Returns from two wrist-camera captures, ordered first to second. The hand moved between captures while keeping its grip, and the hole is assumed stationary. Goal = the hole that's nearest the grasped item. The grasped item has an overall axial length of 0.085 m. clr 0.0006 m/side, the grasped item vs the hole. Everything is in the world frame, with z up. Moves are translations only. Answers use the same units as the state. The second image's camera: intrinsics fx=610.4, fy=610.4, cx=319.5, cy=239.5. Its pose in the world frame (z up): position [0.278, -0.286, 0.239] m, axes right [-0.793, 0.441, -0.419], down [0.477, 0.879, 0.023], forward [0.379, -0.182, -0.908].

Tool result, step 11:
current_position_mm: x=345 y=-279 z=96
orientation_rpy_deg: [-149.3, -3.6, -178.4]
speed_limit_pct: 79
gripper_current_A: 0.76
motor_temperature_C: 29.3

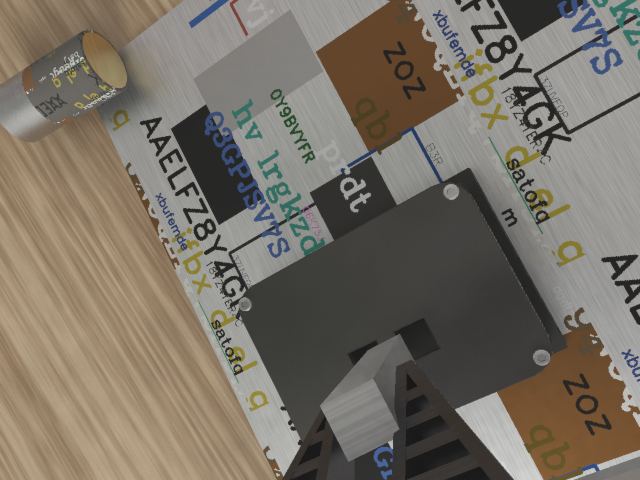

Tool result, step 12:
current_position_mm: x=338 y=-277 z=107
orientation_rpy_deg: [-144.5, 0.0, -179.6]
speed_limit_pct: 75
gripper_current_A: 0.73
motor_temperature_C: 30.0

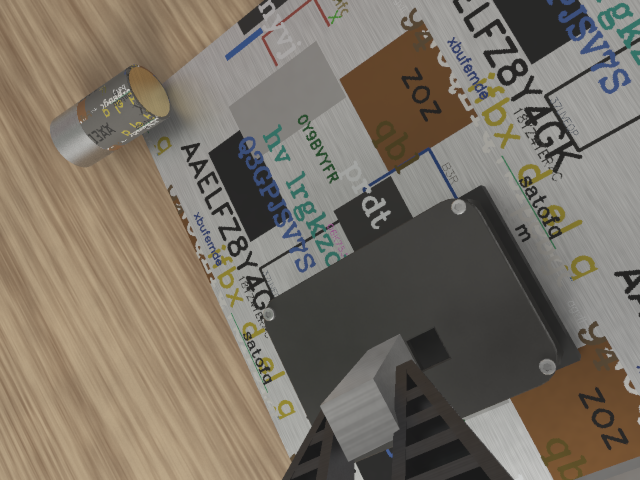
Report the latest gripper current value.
0.73 A
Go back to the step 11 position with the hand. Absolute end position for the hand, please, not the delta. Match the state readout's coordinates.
x=345 y=-279 z=96
